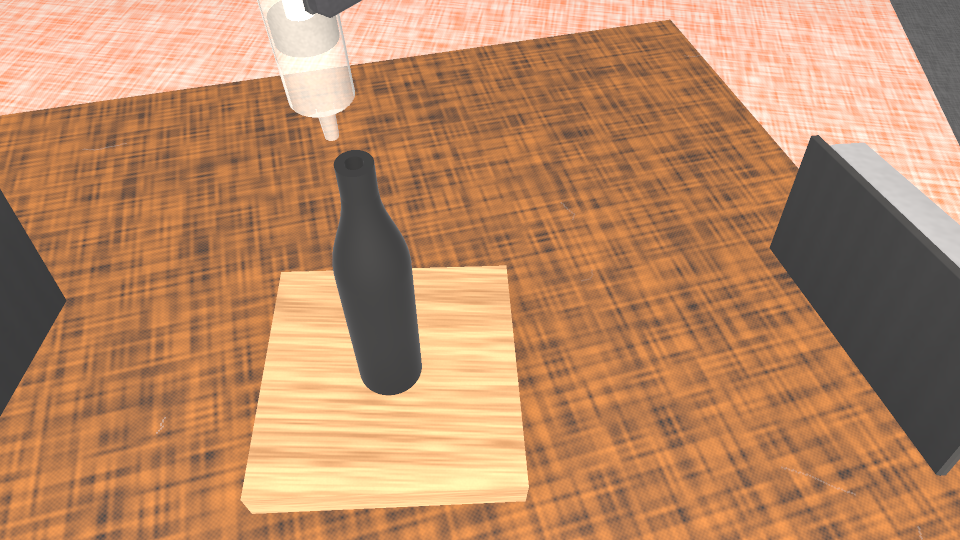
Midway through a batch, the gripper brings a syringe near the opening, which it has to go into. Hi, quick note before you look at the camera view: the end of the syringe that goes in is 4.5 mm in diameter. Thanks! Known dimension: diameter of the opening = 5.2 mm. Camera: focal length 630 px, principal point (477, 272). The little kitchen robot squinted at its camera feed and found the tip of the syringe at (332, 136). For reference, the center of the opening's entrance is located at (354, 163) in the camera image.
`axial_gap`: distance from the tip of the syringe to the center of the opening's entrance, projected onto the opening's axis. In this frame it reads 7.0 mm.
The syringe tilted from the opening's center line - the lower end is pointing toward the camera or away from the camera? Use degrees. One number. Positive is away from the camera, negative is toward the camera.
1

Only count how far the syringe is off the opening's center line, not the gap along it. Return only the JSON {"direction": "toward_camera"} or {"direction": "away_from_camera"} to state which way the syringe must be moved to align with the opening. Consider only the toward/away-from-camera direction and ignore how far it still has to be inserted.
{"direction": "toward_camera"}

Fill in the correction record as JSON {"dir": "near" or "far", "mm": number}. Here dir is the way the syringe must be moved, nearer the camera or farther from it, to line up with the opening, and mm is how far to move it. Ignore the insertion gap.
{"dir": "near", "mm": 3}

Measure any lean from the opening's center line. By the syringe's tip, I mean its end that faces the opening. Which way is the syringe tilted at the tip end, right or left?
Right

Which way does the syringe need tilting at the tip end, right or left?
Left

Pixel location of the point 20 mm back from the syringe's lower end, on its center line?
(315, 69)

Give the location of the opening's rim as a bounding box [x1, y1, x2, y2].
[343, 156, 364, 170]

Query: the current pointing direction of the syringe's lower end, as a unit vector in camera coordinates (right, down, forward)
[0.01, 0.60, 0.80]

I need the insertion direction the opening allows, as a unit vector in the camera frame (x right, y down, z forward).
[-0.02, 0.62, 0.79]

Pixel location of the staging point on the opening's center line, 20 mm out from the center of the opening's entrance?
(342, 99)

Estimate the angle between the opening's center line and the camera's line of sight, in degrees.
49

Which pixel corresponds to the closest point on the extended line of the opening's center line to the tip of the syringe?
(350, 142)

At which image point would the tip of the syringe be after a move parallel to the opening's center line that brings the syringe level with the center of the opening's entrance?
(336, 157)
